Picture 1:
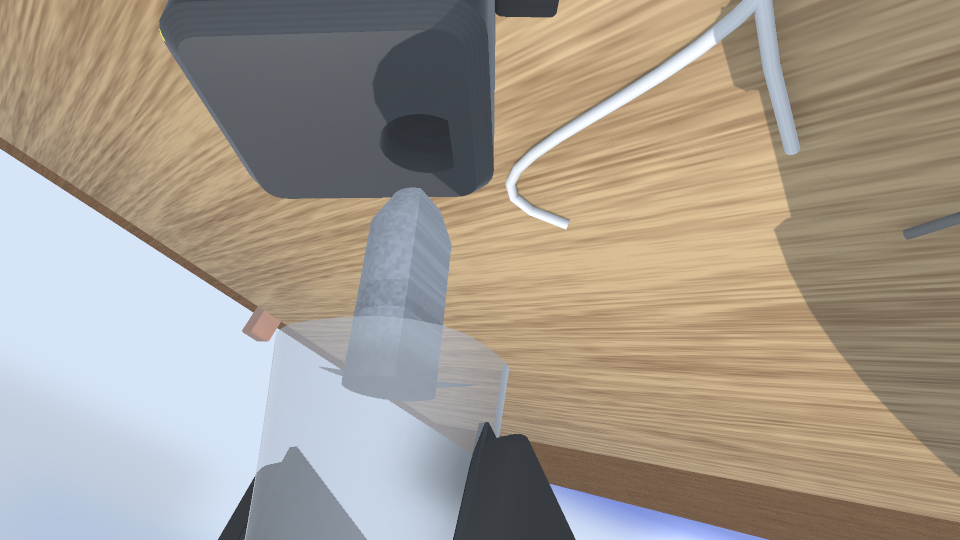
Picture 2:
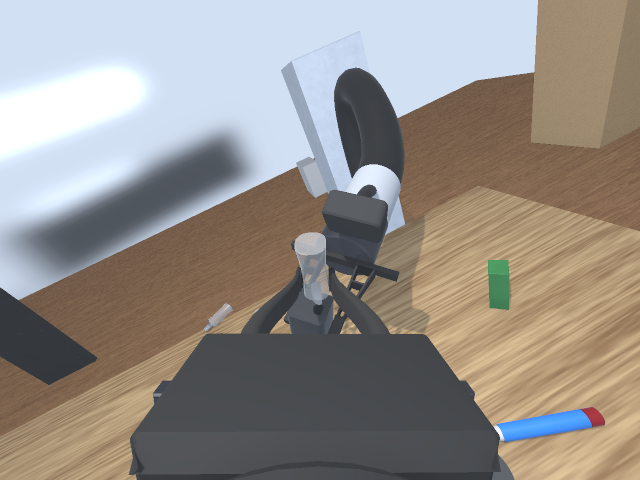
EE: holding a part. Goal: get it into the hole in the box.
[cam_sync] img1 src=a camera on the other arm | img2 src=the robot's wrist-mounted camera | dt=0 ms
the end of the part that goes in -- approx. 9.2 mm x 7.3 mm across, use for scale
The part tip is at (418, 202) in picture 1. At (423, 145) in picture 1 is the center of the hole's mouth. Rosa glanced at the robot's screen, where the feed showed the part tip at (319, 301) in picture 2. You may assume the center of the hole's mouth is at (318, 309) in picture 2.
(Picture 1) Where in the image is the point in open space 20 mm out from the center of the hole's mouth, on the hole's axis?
(410, 298)
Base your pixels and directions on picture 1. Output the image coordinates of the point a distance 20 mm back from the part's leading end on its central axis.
(392, 382)
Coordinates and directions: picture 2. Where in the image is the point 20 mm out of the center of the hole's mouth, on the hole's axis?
(318, 294)
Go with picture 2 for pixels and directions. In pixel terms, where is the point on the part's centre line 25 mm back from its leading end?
(316, 282)
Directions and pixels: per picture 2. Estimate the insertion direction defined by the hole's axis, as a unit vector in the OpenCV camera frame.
[0.02, 0.75, 0.66]
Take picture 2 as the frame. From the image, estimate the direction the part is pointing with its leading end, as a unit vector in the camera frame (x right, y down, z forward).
[0.09, 0.74, 0.67]
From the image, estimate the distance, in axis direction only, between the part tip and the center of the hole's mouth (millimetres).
9.0
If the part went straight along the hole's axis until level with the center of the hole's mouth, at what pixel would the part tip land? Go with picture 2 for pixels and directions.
(319, 308)
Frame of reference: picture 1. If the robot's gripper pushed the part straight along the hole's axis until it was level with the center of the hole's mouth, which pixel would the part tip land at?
(423, 138)
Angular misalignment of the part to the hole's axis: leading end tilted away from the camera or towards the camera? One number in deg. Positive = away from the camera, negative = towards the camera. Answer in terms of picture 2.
1
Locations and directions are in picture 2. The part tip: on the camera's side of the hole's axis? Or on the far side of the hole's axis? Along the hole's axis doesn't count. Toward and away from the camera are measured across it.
Far side
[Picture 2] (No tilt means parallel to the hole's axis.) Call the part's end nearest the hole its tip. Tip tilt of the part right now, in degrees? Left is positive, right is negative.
-4°
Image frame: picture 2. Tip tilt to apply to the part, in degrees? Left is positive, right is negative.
+4°
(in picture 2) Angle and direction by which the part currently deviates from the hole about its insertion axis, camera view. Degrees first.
21° counterclockwise
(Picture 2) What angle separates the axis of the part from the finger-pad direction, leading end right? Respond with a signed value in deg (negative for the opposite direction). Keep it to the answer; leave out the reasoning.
6
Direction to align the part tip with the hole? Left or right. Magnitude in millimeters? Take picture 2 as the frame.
0.6 mm left
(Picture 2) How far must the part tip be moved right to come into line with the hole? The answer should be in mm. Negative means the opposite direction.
-0.6
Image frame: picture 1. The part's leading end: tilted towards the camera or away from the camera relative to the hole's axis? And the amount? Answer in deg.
3° towards
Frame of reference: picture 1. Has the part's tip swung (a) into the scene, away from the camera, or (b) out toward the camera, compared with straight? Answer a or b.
b
